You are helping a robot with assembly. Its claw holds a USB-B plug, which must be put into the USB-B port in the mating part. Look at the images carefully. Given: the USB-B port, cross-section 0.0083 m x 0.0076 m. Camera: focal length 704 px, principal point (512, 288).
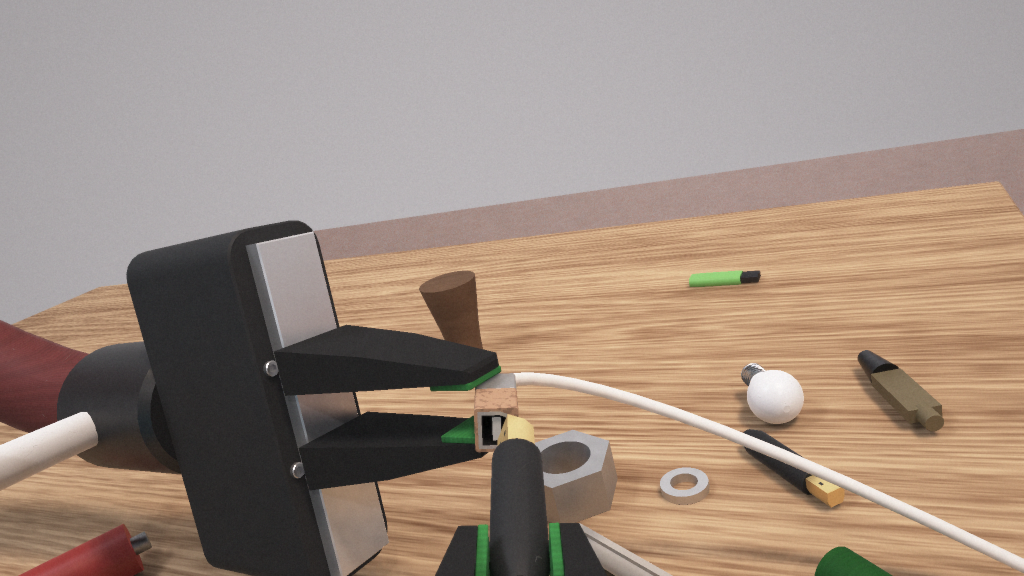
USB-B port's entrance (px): (496, 430)
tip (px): (516, 430)
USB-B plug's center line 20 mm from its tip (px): (517, 478)
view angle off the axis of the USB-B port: 26°
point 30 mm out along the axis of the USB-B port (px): (498, 492)
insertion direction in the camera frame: [-0.03, -0.25, 0.97]
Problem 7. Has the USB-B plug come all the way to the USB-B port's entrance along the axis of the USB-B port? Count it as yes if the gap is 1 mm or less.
yes
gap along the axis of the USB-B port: 0.6 mm
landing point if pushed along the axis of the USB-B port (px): (516, 429)
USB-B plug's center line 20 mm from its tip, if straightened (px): (519, 469)
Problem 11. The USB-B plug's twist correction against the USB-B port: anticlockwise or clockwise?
The twist correction is anticlockwise.
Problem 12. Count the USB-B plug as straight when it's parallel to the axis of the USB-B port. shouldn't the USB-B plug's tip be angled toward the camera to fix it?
no
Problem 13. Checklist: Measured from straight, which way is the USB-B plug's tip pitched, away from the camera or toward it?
The tip is pitched 7° toward the camera.
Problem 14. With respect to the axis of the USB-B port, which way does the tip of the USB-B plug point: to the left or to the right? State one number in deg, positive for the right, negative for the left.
1
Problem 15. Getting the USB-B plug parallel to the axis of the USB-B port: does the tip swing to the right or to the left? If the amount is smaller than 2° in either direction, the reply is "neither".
neither
